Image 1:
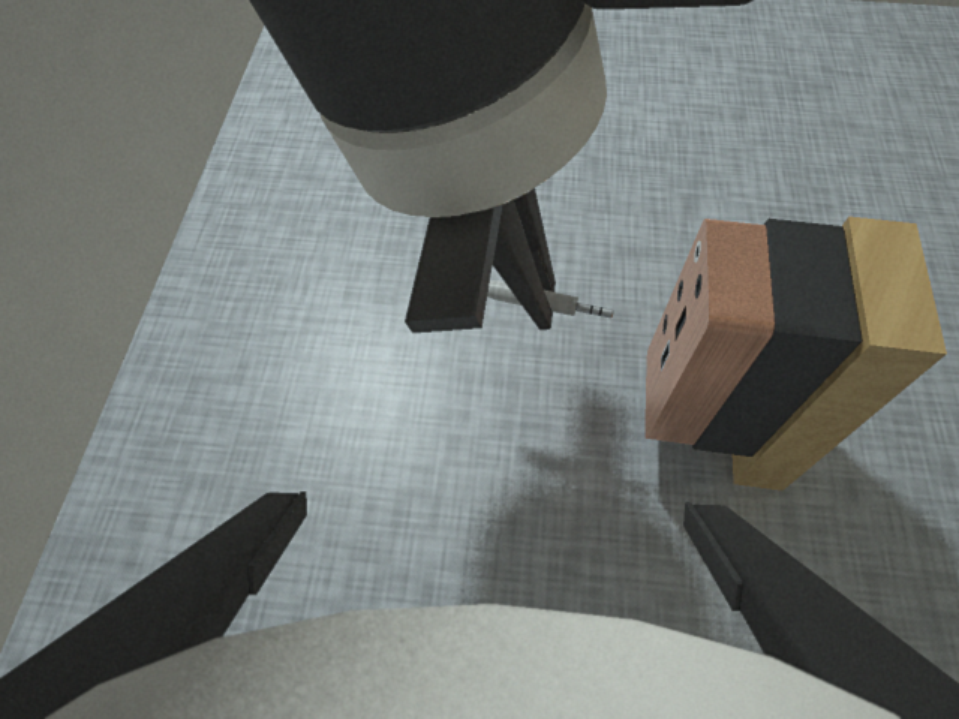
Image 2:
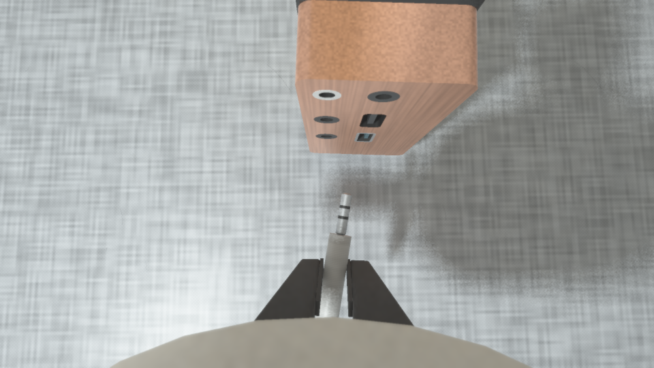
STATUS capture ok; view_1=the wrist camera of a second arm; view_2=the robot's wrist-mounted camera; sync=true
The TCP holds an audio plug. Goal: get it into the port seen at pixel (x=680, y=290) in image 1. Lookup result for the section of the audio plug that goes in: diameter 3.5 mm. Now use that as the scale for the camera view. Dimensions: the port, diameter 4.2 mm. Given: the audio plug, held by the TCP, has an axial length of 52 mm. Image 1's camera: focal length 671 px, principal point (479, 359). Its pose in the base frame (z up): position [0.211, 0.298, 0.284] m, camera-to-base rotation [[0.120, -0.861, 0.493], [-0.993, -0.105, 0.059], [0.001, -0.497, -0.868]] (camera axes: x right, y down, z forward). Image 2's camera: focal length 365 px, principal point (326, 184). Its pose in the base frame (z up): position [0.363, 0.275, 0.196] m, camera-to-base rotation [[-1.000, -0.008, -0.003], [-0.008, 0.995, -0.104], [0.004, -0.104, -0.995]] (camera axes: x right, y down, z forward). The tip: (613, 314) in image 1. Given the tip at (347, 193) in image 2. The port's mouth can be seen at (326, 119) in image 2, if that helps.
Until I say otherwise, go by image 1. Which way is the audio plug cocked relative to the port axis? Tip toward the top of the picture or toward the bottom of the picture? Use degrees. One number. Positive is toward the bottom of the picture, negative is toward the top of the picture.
+5
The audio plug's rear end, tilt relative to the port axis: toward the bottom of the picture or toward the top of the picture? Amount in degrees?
5° up
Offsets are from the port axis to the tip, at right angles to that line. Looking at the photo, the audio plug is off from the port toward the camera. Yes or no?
No
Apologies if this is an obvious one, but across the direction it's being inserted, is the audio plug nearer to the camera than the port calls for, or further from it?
further
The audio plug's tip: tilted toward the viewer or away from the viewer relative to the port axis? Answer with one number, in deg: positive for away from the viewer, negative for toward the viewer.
-6
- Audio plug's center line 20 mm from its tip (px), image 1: (560, 303)
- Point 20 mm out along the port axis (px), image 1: (625, 284)
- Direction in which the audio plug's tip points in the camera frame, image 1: [0.96, 0.21, -0.17]
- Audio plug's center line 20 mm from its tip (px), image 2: (337, 252)
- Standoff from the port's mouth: 2.2 cm
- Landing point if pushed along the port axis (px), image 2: (348, 127)
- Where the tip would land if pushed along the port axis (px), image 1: (674, 321)
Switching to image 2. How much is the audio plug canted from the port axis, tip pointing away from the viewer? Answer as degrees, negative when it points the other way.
-2
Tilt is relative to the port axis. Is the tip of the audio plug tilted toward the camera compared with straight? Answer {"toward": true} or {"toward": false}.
{"toward": true}
